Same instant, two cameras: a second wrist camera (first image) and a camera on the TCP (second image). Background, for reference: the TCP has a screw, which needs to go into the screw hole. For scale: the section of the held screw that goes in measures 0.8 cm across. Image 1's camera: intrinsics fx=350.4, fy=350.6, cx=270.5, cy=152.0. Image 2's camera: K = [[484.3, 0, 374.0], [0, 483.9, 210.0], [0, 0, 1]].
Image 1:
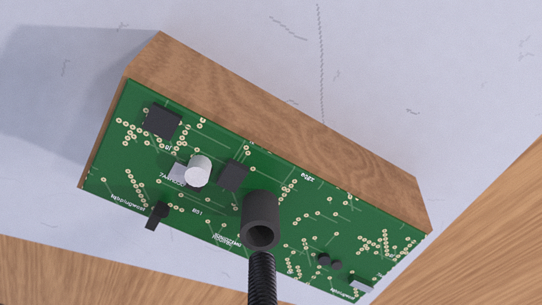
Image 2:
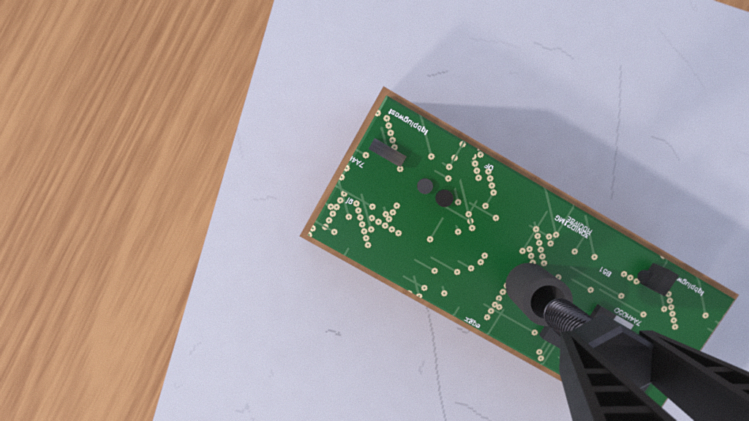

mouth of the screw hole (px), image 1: (259, 236)
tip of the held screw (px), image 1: (262, 259)
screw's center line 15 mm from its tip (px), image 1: (262, 304)
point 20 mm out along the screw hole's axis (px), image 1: (259, 288)
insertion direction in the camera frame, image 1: [-0.01, -0.49, 0.87]
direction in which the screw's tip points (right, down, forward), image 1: [-0.03, -0.51, 0.86]
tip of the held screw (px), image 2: (559, 313)
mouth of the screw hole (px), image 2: (547, 302)
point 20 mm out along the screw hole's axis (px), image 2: (580, 330)
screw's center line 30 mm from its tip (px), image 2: (620, 365)
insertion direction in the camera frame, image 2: [-0.01, -0.13, 0.99]
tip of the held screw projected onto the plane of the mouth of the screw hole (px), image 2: (545, 301)
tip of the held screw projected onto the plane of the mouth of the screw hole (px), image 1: (262, 236)
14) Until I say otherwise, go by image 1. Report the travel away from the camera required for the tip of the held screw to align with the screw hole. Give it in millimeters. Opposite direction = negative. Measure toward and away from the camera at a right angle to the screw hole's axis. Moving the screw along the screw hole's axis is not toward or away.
0
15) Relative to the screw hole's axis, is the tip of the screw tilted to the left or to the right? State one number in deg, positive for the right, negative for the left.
-1
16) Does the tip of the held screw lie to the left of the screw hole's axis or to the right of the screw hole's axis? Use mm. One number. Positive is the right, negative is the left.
1
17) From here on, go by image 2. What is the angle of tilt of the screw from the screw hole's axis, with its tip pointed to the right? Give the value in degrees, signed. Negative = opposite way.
1
